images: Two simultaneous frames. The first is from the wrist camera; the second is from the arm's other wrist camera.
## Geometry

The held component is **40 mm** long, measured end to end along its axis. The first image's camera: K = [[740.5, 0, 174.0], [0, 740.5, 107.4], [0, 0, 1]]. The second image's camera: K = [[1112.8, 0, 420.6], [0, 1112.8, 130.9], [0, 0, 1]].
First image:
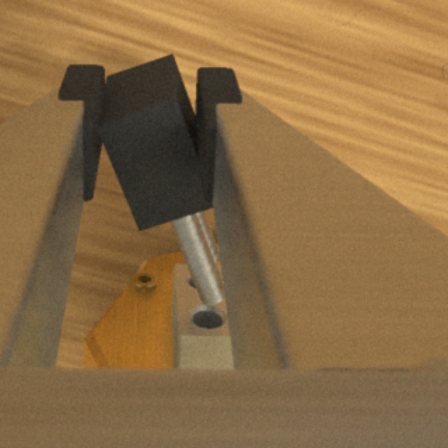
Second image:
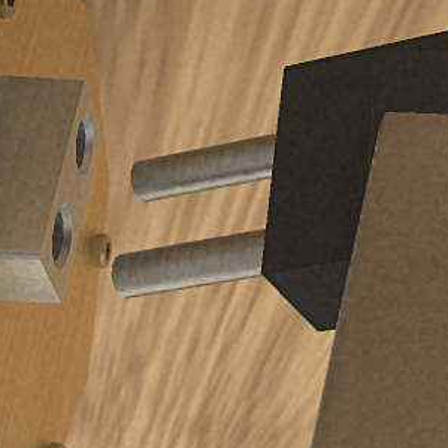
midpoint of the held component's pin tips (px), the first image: (211, 277)
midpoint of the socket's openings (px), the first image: (205, 297)
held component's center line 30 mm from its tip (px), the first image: (156, 135)
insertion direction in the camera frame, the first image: [-0.06, 0.93, 0.35]
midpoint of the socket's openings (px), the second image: (73, 189)
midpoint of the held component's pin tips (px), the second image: (133, 227)
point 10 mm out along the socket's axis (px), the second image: (163, 194)
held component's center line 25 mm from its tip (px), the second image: (343, 188)
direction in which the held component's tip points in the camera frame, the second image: [-0.94, 0.18, 0.28]
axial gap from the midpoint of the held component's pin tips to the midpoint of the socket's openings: 7.3 mm
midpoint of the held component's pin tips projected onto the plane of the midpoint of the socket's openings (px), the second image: (66, 223)
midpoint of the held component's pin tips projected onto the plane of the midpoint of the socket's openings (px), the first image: (208, 311)
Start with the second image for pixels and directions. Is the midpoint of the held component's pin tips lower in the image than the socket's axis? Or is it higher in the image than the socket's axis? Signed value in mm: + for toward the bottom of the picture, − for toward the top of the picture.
+3.8
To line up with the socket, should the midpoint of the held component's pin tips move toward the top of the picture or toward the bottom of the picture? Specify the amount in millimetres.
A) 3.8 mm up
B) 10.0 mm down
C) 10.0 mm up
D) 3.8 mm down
A
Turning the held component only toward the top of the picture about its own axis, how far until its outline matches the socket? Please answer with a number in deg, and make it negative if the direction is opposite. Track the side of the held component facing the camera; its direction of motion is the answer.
-1
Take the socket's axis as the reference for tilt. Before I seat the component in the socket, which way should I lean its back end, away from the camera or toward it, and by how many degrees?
Away from the camera, by 19 degrees.
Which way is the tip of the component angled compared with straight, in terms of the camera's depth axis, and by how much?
Away from the camera, 19°
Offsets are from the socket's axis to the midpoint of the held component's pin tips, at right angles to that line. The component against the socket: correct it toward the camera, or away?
away
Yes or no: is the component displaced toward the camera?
Yes
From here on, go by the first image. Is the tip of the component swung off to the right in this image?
Yes.
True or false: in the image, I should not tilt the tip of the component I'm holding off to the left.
False
